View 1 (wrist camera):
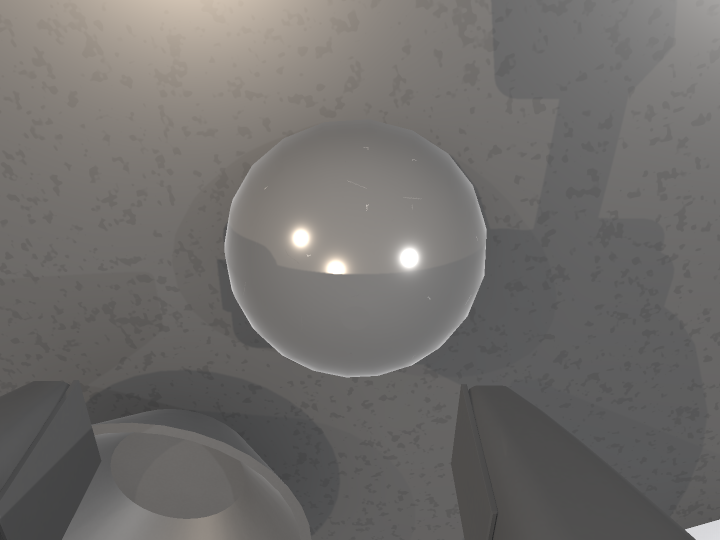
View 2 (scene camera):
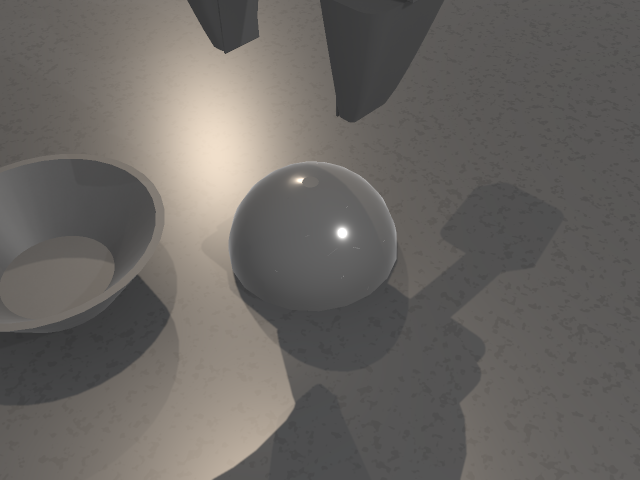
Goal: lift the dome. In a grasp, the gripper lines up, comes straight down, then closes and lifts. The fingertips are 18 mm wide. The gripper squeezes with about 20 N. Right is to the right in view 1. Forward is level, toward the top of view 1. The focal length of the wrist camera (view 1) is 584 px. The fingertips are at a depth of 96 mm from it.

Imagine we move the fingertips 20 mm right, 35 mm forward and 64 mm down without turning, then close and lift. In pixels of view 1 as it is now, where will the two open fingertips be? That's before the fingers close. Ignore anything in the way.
[255, 113] and [514, 117]

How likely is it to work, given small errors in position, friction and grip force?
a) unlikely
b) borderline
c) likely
a

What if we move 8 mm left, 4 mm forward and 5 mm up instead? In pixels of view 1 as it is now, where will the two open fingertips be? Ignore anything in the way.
[17, 423] and [407, 427]

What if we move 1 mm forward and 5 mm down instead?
[102, 395] and [451, 399]

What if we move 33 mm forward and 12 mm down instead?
[74, 203] and [461, 208]

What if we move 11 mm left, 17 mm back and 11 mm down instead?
[73, 446] and [382, 449]

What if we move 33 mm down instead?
[152, 312] and [433, 315]
